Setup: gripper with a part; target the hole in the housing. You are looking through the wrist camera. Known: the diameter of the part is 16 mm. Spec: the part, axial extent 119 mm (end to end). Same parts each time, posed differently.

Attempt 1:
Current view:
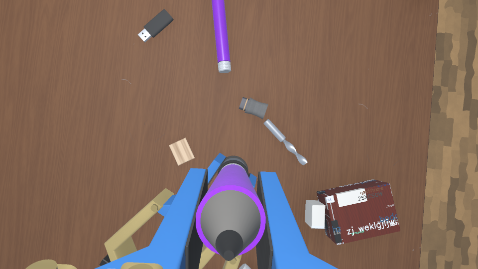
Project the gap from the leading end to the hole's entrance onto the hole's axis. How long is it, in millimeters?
Can't tell exactly when looking along the axis: roughly 3 to 22 mm. A look from the side would help.

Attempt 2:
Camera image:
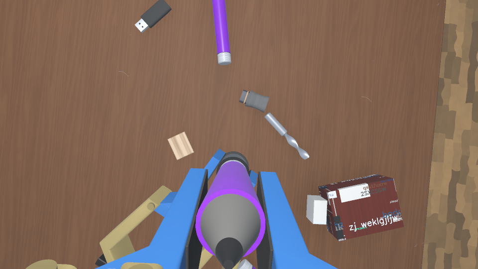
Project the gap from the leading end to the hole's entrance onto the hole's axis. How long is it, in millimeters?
Can't tell exactly when looking along the axis: roughly 0 to 13 mm. A look from the side would help.

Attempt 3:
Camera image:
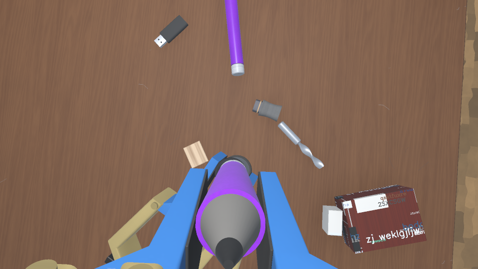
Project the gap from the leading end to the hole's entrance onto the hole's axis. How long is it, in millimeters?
Can't tell exactly when looking along the axis: roughly 0 to 17 mm. A look from the side would help.

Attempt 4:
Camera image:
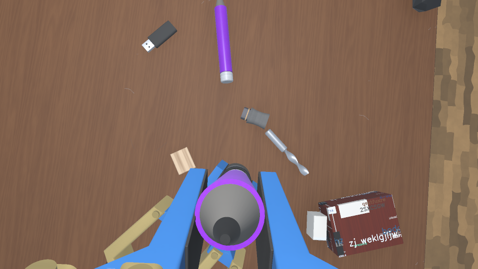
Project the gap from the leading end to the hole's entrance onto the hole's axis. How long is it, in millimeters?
Can't tell exactly when looking along the axis: roughly 3 to 21 mm. A look from the side would help.

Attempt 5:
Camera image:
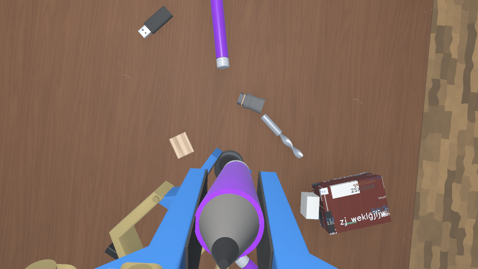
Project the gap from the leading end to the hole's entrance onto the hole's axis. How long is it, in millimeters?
Can't tell exactly when looking along the axis: roughly 15 to 35 mm. A look from the side would help.

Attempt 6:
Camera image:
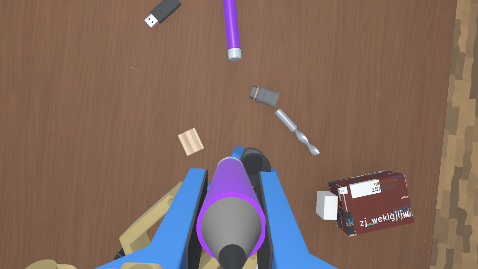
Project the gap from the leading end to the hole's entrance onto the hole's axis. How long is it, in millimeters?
Can't tell exactly when looking along the axis: roughly 0 to 13 mm. A look from the side would help.

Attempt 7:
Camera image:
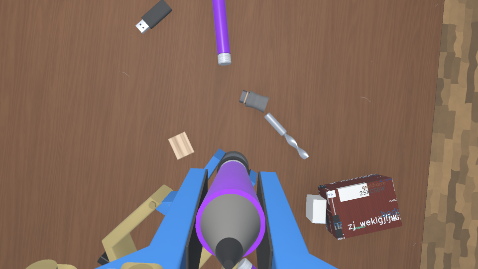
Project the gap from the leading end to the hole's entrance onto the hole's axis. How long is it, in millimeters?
Can't tell exactly when looking along the axis: roughly 0 to 16 mm. A look from the side would help.

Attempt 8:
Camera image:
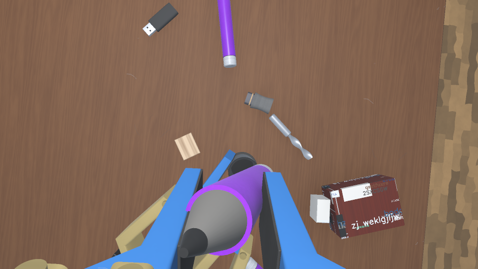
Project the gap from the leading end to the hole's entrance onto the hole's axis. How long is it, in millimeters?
Can't tell exactly when looking along the axis: roughly 6 to 24 mm. A look from the side would help.
